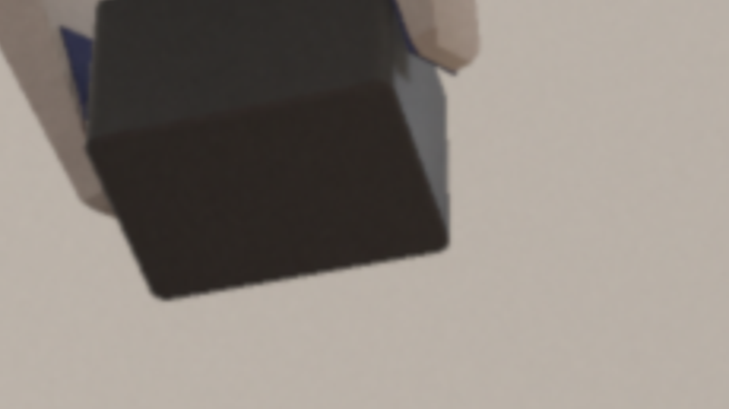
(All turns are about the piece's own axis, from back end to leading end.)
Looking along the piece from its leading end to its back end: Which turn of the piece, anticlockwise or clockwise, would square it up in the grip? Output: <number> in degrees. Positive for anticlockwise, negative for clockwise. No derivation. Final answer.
18
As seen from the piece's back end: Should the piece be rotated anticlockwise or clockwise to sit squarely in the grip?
clockwise
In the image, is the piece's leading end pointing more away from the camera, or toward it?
toward
